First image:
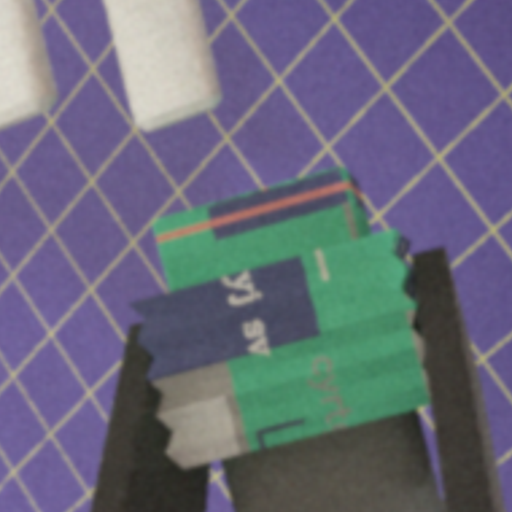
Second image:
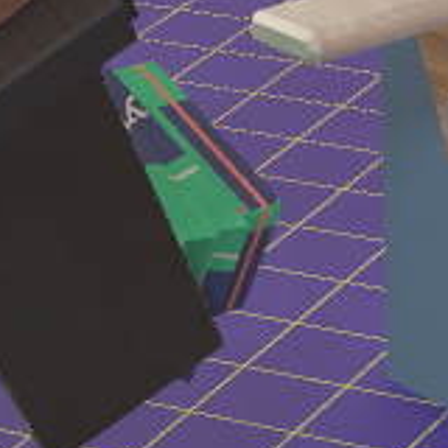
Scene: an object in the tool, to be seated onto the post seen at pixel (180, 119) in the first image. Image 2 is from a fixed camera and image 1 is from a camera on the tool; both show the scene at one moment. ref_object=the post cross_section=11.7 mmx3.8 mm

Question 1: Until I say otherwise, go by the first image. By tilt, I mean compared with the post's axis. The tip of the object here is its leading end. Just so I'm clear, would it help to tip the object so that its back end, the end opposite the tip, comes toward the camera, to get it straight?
No

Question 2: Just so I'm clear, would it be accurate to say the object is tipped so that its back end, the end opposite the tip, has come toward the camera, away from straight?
Yes

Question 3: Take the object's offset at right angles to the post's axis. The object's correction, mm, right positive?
-6.5 mm

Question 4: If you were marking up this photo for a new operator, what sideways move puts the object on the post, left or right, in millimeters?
Left, 6.5 mm

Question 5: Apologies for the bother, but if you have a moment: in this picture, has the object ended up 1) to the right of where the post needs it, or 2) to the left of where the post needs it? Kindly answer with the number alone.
1

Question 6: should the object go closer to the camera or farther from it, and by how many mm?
closer to the camera, 12.6 mm

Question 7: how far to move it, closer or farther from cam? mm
closer, 12.6 mm
